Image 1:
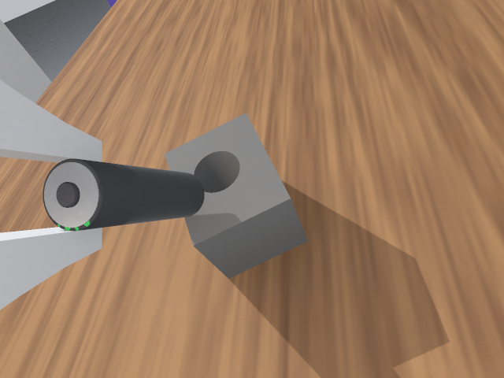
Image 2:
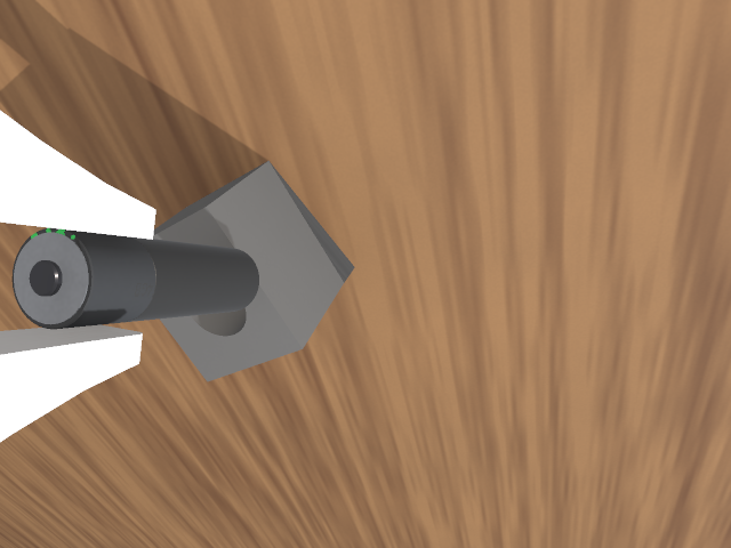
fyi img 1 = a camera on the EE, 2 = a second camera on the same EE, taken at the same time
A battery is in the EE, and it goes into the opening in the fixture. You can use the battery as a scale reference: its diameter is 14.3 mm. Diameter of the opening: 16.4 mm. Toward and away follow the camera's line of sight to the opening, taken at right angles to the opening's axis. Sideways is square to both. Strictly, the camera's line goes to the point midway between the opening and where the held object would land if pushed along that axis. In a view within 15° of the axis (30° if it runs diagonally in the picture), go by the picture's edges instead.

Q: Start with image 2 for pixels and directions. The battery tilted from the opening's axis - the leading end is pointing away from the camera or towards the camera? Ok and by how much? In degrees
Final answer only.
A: away, 20.5°
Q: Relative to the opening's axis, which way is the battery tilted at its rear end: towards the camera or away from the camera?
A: towards
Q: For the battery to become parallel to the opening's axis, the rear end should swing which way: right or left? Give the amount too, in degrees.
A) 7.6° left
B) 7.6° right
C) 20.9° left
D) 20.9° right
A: D
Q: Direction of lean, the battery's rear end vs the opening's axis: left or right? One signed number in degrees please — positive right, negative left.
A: -20.9
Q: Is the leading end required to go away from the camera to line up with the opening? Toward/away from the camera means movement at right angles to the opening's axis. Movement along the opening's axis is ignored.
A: yes
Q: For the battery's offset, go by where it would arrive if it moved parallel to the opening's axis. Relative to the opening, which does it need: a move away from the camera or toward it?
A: away
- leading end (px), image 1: (184, 194)
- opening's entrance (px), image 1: (216, 171)
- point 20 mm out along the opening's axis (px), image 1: (192, 134)
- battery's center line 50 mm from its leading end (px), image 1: (70, 194)
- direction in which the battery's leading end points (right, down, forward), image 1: [0.28, 0.00, 0.96]
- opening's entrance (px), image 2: (215, 308)
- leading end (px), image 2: (231, 279)
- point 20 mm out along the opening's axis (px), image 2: (169, 356)
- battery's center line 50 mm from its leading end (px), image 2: (49, 278)
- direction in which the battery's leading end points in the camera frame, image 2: [0.28, 0.00, 0.96]
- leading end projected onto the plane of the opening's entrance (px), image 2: (238, 272)
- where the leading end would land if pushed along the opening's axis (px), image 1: (188, 199)
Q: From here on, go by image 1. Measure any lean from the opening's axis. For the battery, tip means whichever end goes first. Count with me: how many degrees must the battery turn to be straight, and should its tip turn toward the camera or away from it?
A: 23.3 degrees, toward the camera.
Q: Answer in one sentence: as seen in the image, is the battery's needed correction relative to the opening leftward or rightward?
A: Its needed correction is rightward.
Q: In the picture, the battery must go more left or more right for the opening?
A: More right
